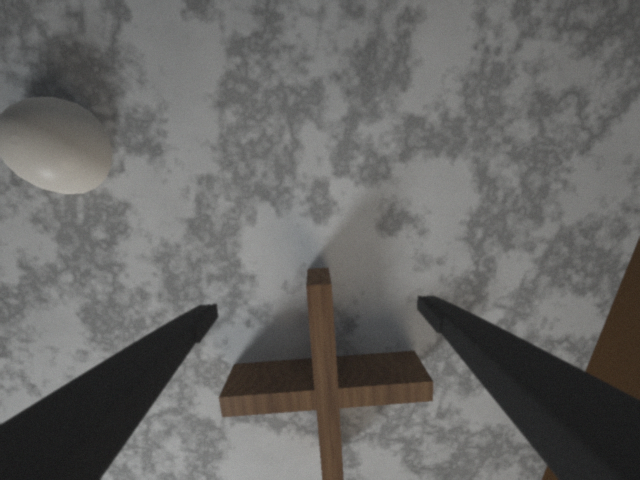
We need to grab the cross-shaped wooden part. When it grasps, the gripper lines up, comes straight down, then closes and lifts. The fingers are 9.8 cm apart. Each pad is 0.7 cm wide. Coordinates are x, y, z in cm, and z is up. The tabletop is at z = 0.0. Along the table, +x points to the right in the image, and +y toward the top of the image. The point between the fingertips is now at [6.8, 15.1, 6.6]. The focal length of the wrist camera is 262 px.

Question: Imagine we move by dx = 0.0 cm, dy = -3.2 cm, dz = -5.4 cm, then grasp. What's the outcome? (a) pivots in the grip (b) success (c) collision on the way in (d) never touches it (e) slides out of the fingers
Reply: b

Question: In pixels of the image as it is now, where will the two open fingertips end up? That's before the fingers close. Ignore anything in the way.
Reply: [248, 317] and [384, 311]

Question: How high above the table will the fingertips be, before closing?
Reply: 1.3 cm
